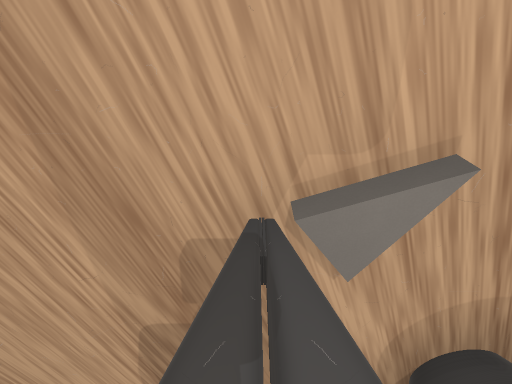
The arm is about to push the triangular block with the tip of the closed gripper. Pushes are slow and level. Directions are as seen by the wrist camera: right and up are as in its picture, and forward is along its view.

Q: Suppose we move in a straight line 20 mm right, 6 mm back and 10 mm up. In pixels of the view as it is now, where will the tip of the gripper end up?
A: (309, 209)

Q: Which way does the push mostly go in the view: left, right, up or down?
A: right

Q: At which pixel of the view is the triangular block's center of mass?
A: (363, 218)

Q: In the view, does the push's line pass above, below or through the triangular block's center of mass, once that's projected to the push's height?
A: Above it

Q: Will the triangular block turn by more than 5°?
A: Yes

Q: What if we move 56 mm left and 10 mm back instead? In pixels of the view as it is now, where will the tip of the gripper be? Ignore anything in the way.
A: (124, 234)

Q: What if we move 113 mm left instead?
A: (9, 231)
